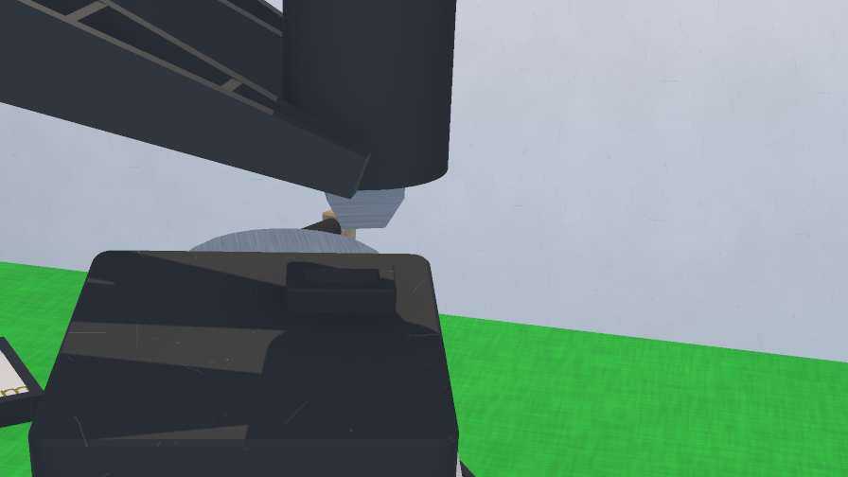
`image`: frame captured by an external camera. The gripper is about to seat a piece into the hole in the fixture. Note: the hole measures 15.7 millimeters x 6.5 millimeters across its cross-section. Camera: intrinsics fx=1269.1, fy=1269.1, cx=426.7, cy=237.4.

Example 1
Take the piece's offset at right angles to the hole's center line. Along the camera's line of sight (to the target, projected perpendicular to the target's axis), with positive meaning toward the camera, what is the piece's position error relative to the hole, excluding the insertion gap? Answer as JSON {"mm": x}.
{"mm": 1.2}
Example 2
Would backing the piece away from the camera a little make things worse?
No
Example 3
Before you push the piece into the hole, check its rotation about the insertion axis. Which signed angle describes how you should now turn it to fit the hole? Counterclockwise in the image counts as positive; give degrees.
-7.0°
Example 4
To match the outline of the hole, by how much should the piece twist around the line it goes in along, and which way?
Clockwise, 7.0°.
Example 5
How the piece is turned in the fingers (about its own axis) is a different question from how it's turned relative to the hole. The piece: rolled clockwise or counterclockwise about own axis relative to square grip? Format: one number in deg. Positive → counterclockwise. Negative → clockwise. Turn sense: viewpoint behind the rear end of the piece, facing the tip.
26.7
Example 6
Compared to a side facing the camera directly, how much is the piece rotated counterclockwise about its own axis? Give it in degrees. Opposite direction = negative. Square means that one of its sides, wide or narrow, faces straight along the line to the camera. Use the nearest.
9.4
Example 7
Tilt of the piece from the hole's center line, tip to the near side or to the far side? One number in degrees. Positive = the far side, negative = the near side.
0.3
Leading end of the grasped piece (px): (363, 225)
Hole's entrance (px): (340, 275)
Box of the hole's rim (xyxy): [301, 267, 380, 283]
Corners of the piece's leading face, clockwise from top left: (340, 222), (382, 220), (385, 227), (342, 229)
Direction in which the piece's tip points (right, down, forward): [-0.05, 0.90, 0.42]
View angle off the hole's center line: 63.3°
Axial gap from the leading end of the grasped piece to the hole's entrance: 11.9 mm
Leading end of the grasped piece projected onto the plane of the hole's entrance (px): (361, 278)
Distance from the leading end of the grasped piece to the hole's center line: 4.3 mm
